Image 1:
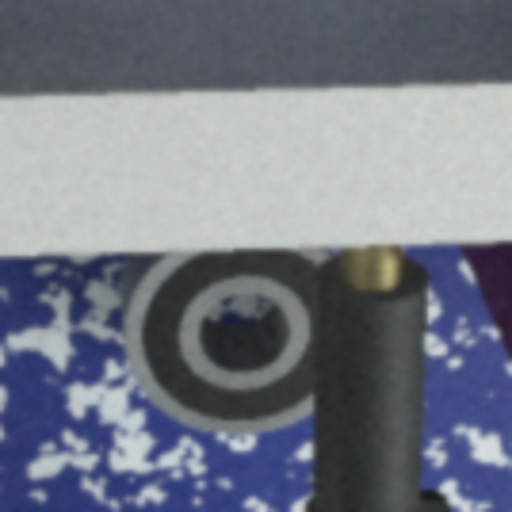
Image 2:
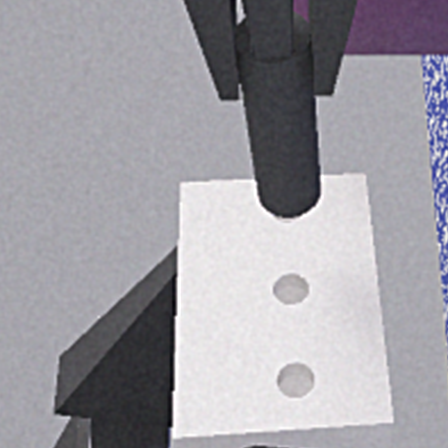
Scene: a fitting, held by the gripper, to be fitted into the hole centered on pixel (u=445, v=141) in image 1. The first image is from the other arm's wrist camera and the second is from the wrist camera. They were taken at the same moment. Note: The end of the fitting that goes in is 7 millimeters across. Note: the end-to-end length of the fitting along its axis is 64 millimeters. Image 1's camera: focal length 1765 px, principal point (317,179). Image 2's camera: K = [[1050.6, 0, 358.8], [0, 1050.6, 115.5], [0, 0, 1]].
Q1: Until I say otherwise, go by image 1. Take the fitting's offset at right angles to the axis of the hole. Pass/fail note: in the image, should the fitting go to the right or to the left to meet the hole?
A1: To the right
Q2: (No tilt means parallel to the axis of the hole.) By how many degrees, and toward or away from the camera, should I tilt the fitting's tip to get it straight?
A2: 3 degrees, toward the camera.
